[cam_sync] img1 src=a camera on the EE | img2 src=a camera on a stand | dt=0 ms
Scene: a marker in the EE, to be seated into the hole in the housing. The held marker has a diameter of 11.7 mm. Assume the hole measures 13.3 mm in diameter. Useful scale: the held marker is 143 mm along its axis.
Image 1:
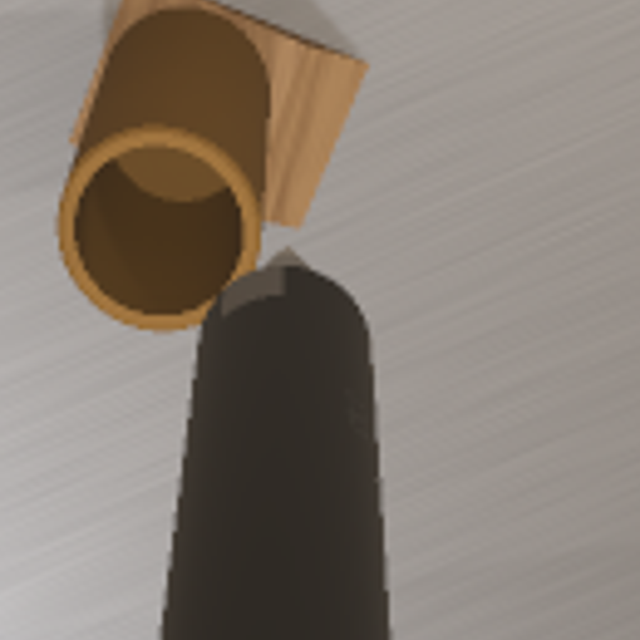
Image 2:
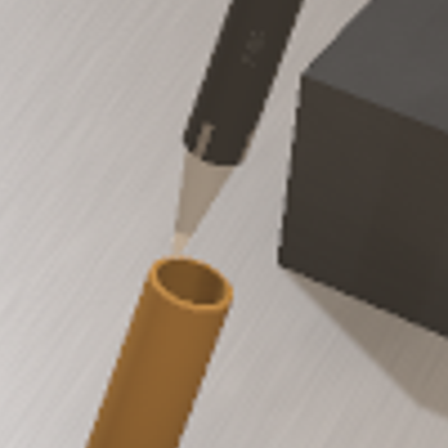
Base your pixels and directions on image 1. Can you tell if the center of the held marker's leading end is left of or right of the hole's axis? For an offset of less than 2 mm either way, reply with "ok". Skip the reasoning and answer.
right
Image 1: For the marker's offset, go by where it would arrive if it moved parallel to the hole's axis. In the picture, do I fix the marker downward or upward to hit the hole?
Fix it downward in the picture.
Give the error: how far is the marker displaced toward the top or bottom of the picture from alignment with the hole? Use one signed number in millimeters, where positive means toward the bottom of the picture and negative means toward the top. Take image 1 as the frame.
-1 mm
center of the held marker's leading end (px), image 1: (288, 255)
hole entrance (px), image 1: (159, 232)
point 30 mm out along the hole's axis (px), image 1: (137, 343)
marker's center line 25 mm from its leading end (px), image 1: (284, 353)
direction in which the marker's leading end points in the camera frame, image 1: [-0.03, -0.50, 0.87]
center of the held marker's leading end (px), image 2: (174, 257)
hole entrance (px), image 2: (191, 282)
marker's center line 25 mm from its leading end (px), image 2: (214, 145)
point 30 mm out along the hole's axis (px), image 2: (239, 150)
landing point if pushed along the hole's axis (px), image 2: (159, 300)
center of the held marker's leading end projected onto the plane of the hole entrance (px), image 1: (289, 222)
